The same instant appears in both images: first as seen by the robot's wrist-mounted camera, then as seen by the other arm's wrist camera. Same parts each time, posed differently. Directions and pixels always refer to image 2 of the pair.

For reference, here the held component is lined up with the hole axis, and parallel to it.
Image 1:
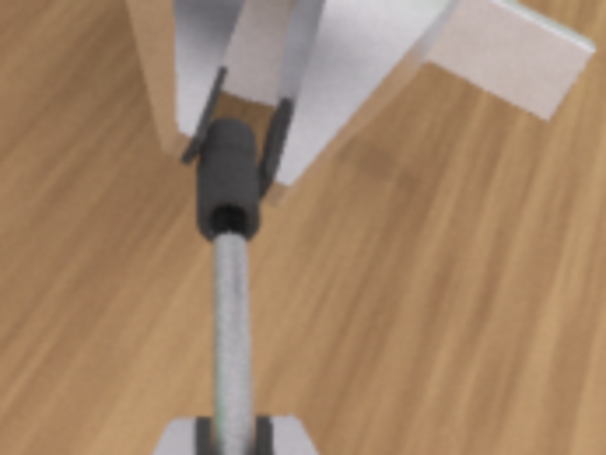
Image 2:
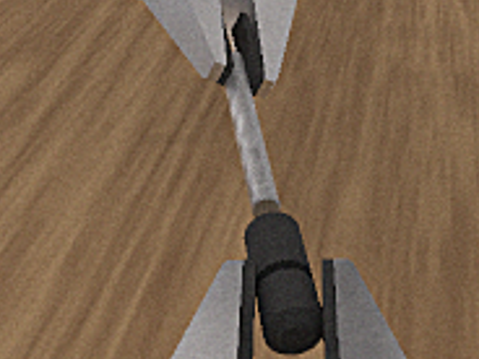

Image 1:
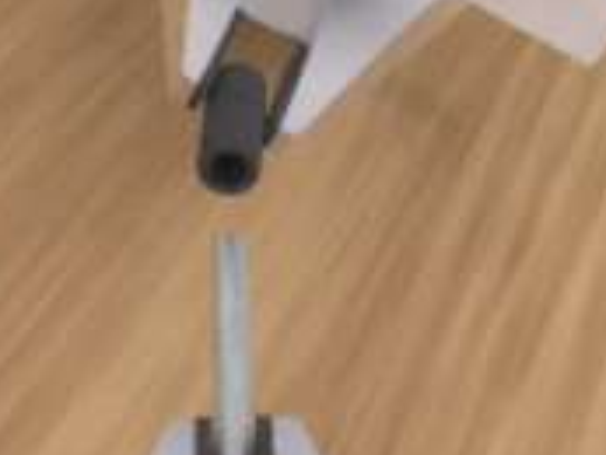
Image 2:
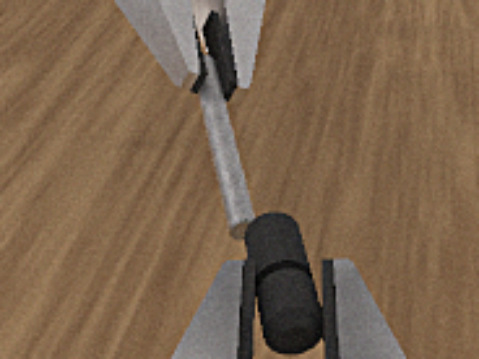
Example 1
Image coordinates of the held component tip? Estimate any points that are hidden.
(243,231)
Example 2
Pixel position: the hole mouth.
(271,233)

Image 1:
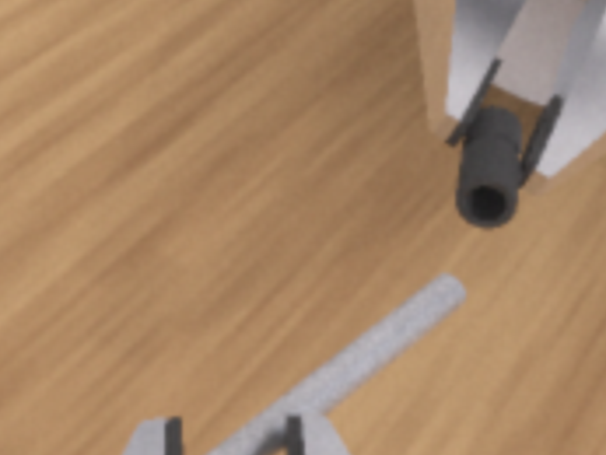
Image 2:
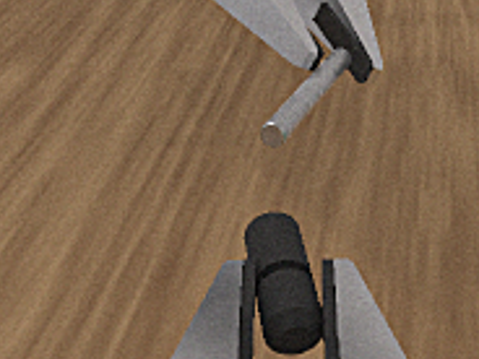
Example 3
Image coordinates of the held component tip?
(272,135)
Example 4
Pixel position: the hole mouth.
(271,233)

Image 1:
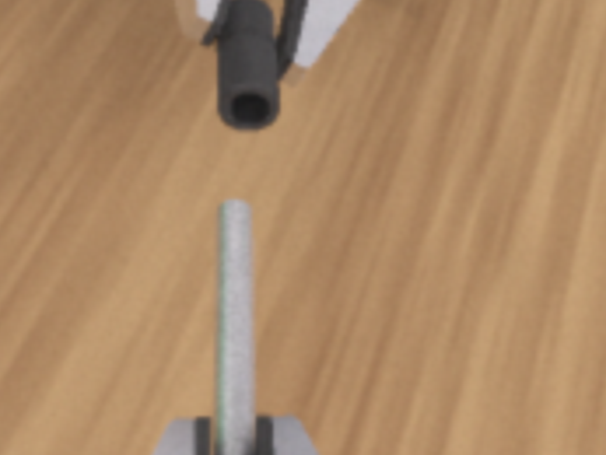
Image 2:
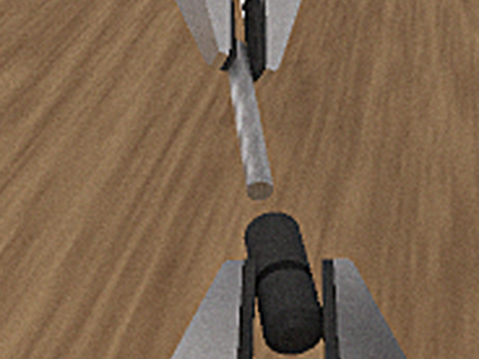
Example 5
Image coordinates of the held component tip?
(260,191)
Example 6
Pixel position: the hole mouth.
(271,233)

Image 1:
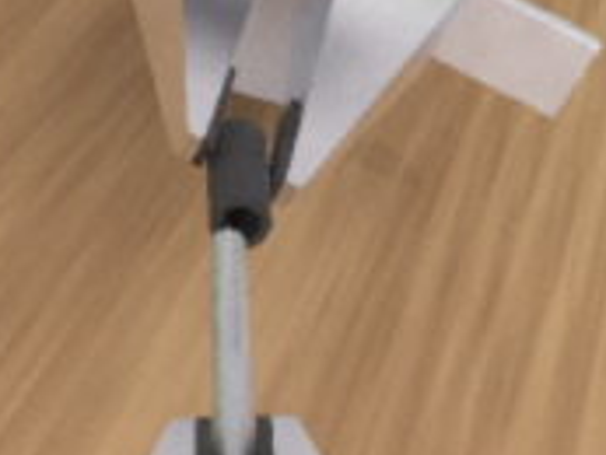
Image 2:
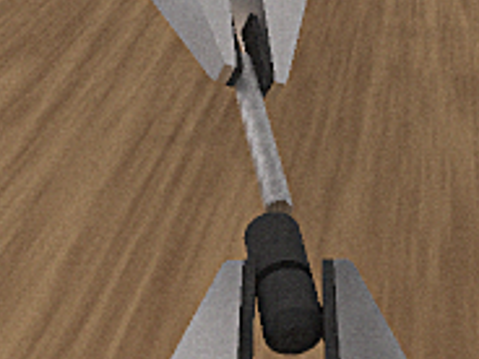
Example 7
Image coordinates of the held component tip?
(279,210)
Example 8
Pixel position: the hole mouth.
(271,233)

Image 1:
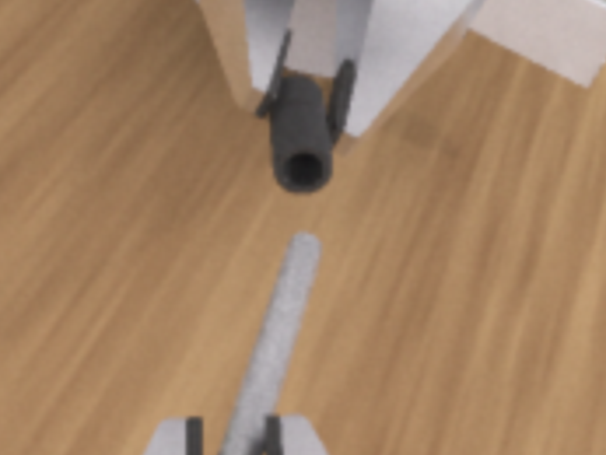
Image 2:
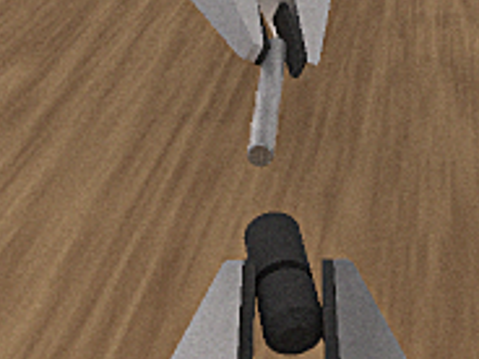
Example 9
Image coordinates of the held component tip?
(260,156)
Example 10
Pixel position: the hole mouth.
(271,233)
